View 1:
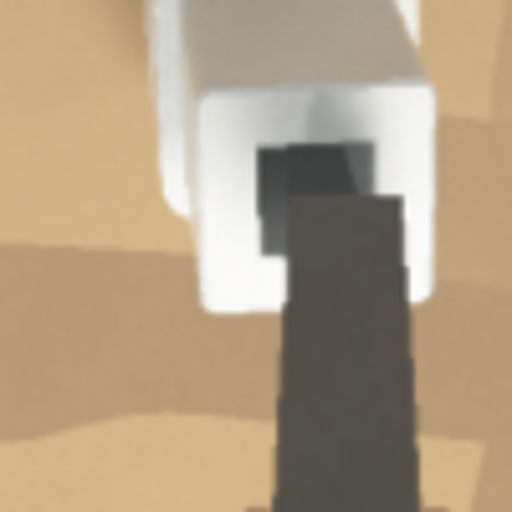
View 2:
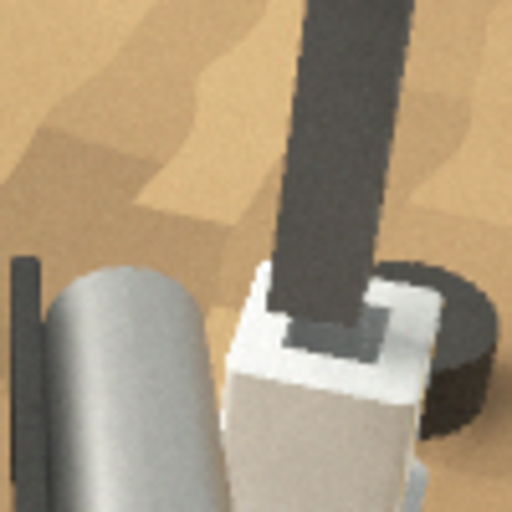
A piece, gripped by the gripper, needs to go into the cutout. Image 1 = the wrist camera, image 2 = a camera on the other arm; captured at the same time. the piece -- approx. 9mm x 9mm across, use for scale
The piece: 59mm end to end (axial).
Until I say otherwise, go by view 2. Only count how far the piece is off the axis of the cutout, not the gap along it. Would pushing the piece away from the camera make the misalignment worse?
No

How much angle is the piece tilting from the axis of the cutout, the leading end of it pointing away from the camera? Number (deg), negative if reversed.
-7

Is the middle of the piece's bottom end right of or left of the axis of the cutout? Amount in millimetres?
Left, 2.3 mm

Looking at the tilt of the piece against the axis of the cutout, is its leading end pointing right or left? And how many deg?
0°

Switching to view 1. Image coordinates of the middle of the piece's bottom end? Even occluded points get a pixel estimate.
(346, 246)

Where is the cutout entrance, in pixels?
(317, 200)

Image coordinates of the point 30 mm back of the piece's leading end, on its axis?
(346, 429)

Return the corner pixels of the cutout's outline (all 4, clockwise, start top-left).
(255, 146), (377, 140), (376, 253), (258, 259)

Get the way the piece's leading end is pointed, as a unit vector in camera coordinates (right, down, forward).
[0.01, -0.55, 0.84]

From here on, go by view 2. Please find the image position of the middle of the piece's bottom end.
(317, 299)

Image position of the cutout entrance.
(336, 327)

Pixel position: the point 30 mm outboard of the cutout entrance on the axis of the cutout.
(374, 74)

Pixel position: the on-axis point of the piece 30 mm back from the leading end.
(358, 22)

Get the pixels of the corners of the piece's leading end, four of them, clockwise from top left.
(281, 269), (369, 285), (355, 331), (264, 313)

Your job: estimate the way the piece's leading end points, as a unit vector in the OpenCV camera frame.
[-0.03, 0.83, 0.55]

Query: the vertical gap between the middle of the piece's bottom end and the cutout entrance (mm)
4.4 mm

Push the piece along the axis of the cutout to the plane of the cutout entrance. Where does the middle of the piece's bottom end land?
(312, 333)

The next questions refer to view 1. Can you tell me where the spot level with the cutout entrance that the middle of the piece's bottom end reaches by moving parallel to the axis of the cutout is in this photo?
(340, 224)
